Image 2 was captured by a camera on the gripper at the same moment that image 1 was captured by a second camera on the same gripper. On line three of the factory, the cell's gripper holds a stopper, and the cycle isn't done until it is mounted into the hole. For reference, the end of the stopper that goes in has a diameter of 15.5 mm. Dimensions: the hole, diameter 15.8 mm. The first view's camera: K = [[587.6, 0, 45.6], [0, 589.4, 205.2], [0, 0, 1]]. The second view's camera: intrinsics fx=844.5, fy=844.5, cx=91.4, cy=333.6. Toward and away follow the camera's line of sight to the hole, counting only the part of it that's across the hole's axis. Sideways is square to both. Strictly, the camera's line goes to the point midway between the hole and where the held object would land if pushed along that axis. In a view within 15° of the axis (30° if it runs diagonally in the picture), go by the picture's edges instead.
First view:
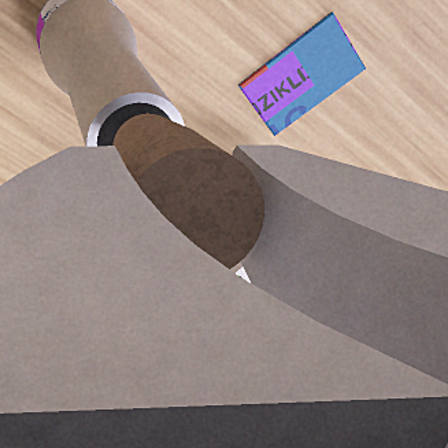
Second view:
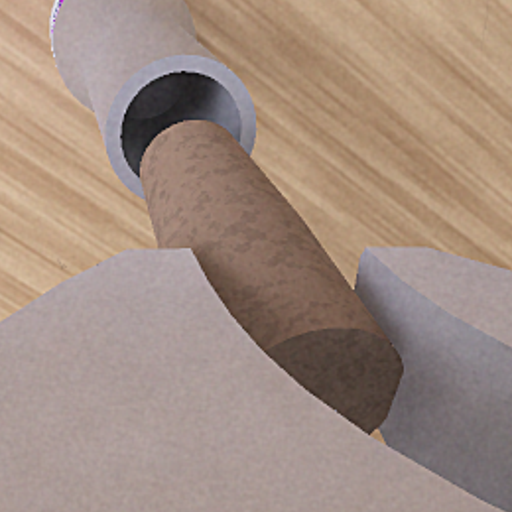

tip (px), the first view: (146, 147)
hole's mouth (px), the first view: (136, 140)
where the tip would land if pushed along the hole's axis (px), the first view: (137, 131)
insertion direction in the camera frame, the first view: [-0.07, -0.48, 0.87]

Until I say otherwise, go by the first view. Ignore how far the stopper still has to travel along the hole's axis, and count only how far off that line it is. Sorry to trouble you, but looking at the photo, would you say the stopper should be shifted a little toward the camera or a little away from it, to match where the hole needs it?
away

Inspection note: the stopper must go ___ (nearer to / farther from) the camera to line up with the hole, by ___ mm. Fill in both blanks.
Farther from, 1.7 mm
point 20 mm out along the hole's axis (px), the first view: (160, 186)
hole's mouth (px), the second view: (181, 133)
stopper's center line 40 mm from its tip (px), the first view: (191, 212)

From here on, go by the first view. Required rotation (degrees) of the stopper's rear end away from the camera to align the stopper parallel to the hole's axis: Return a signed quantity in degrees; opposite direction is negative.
+13.3
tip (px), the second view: (189, 167)
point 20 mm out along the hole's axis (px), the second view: (210, 180)
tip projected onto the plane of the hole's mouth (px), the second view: (179, 149)
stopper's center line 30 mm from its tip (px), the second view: (267, 318)

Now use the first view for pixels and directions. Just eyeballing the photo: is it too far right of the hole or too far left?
It's too far right.

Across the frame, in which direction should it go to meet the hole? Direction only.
left

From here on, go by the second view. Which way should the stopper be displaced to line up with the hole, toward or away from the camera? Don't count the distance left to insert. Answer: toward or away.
toward

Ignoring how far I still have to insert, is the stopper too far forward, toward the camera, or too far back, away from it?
It's too far back.
